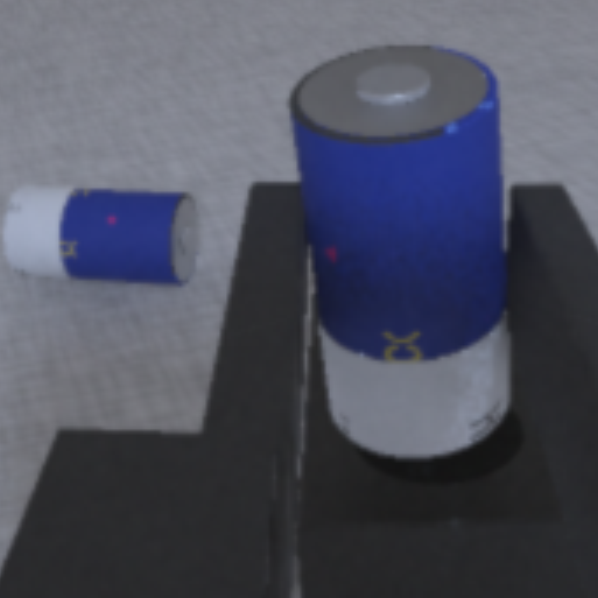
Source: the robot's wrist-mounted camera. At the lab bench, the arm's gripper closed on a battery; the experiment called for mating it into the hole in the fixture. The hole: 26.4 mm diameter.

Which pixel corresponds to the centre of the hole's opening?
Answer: (438,432)
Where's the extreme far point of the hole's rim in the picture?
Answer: (437,386)
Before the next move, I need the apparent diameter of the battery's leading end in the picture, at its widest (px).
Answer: 179
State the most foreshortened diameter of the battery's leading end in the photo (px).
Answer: 117
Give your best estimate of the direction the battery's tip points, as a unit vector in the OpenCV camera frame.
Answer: [0.13, 0.86, 0.50]
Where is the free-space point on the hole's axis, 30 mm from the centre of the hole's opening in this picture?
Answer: (438,259)
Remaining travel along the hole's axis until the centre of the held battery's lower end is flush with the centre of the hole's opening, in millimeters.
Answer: 11.1 mm
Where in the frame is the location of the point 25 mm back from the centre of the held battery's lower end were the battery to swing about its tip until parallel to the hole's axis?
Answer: (418,241)
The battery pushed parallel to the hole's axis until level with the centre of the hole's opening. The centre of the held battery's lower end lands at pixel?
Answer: (419,458)
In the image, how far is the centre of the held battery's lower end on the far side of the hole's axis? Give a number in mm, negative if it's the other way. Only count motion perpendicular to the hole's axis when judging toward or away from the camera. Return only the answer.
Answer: -6.7
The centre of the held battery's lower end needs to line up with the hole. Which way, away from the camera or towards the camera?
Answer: Away
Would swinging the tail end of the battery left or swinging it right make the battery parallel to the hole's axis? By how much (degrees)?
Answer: 3° right
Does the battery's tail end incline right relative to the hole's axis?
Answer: No
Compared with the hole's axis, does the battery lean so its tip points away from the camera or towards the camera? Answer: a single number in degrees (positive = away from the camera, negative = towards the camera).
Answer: 8
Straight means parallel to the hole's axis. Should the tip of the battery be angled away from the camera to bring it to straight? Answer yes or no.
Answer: no
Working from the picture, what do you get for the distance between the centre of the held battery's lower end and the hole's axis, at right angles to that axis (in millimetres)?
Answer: 7.2
